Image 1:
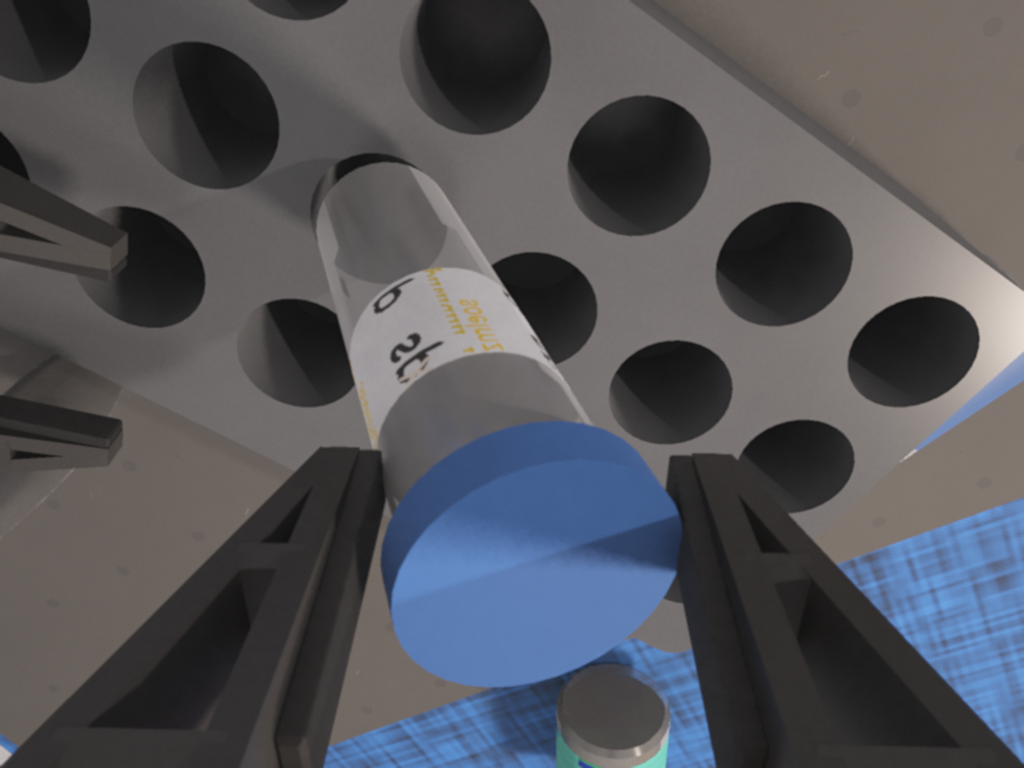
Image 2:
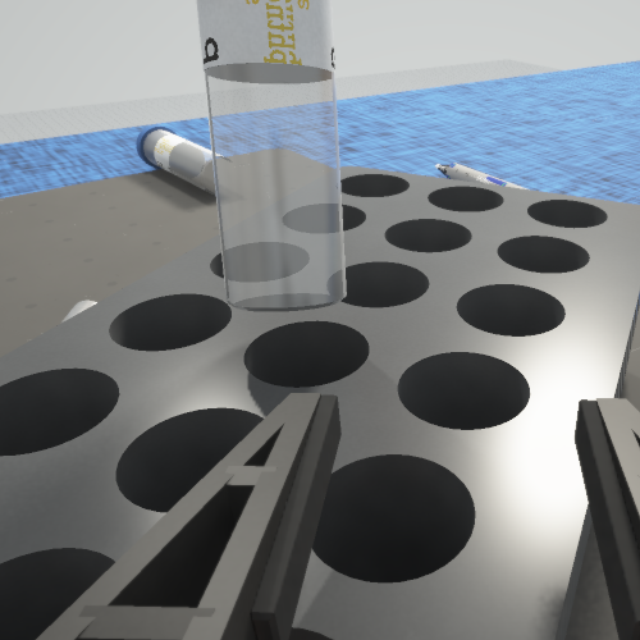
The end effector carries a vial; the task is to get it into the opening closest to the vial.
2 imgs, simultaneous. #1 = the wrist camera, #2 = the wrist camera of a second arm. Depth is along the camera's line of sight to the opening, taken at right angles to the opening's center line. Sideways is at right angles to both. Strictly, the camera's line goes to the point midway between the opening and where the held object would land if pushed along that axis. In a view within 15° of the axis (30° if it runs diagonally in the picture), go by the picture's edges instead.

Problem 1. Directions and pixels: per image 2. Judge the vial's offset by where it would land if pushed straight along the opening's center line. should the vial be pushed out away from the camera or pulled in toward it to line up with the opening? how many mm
pulled in toward the camera, 3 mm

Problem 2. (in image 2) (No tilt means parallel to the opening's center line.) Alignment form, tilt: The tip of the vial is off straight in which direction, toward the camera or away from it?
The tip is off straight by 18.0° toward the camera.

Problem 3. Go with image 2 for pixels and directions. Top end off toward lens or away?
away

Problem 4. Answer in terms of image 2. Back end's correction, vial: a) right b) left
b

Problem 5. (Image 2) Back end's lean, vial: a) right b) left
a

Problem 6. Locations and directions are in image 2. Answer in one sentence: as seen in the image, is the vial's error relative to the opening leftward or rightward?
Its error is leftward.

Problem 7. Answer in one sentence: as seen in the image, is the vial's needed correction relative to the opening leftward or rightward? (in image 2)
Its needed correction is rightward.
